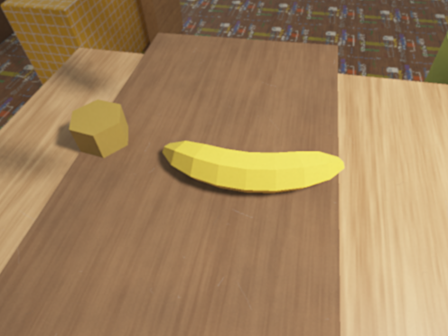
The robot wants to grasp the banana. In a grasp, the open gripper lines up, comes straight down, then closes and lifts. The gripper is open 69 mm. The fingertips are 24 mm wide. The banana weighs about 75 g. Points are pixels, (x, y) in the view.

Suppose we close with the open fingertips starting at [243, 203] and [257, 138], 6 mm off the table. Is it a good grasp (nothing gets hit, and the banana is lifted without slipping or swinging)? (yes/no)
yes
